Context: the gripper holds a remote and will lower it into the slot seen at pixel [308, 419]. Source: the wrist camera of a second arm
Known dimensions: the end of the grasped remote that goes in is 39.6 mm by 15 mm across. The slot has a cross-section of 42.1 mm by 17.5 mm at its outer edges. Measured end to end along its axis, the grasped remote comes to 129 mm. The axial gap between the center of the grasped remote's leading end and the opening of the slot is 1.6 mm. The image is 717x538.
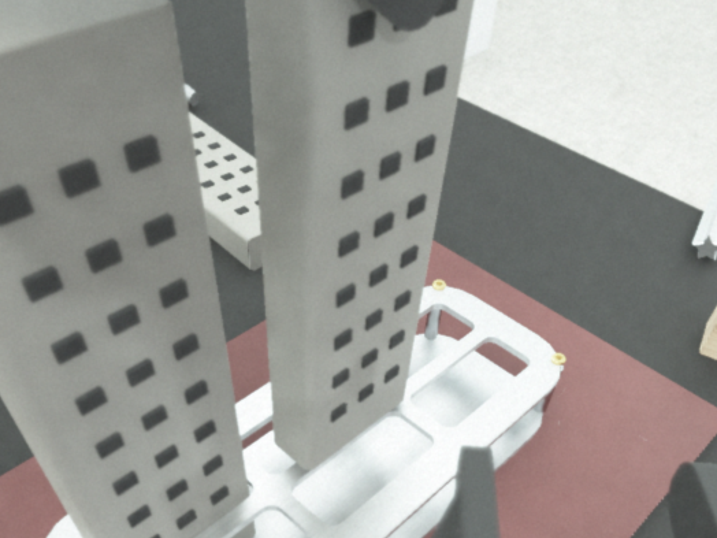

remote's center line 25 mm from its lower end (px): [345, 353]
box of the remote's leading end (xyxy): [270, 371, 407, 474]
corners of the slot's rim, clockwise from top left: [230, 442], [339, 367], [381, 398], [273, 479]
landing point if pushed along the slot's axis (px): [341, 423]
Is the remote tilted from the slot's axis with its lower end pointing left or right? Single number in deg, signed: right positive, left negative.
-1
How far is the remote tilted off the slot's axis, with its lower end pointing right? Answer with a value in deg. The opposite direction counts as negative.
-1
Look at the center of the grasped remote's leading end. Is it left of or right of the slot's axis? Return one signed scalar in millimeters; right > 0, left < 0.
+9
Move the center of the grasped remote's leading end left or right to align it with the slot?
left
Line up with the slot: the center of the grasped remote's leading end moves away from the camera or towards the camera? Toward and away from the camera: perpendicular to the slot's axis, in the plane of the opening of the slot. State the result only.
away
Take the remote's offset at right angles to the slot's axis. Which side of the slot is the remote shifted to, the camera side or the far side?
The camera side, 1 mm.
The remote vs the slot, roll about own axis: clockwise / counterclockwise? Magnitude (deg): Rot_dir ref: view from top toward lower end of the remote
0°
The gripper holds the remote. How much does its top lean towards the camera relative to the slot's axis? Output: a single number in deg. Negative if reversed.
+1
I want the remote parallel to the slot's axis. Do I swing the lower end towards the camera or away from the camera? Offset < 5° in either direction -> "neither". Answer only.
neither
